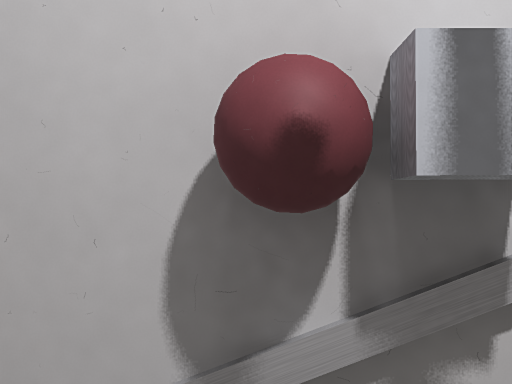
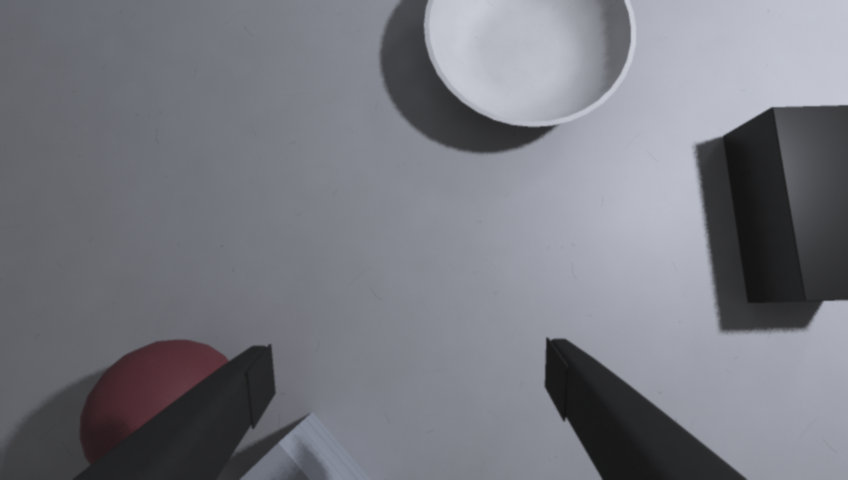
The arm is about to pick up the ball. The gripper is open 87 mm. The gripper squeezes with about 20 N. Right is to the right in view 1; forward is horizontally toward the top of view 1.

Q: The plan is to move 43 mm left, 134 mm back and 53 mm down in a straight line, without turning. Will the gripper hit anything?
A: No.
